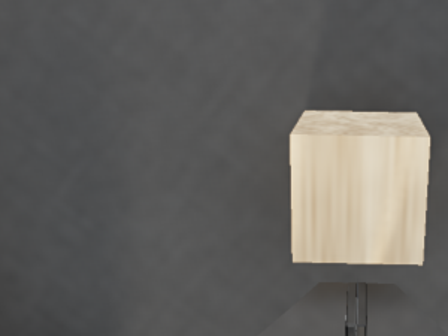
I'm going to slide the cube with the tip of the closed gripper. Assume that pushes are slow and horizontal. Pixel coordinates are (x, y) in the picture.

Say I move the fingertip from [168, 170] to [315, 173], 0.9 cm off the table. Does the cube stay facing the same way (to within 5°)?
Yes.
